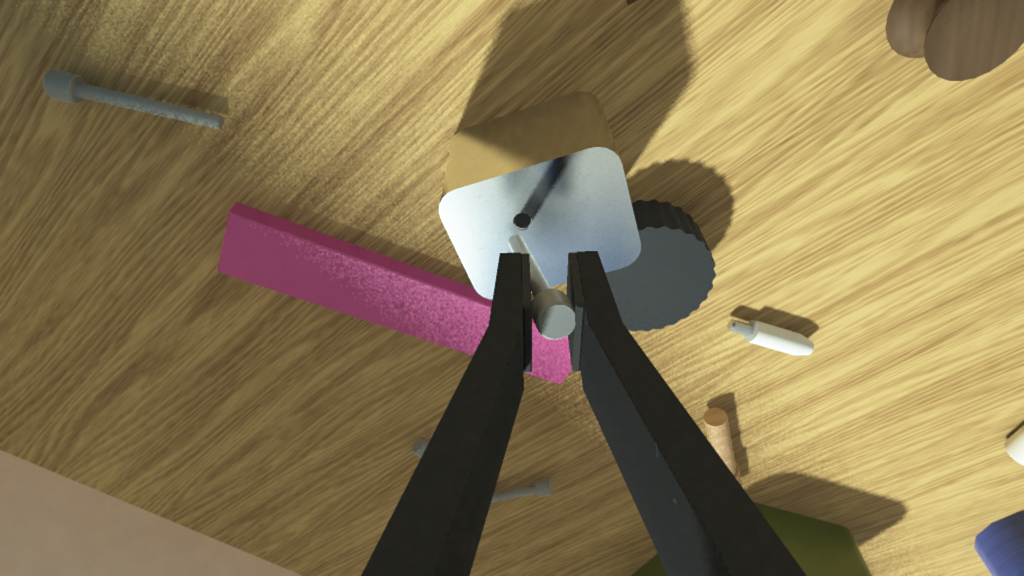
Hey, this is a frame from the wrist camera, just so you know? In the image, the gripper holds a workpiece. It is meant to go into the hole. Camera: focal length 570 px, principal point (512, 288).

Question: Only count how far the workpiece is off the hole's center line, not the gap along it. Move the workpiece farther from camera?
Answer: No
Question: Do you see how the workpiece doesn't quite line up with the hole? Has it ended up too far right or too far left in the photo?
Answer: It's ended up too far left.
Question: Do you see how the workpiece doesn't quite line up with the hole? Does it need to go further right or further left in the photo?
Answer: It needs to go further right.
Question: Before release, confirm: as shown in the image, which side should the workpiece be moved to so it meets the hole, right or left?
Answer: Right
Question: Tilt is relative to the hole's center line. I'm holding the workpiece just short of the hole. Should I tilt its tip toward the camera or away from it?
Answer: Toward the camera.
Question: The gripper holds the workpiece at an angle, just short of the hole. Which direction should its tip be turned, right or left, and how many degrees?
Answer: Right, 10 degrees
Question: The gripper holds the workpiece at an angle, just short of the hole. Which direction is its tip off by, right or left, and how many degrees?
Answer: Left, 10 degrees
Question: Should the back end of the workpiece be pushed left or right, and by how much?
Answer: Left, 10°
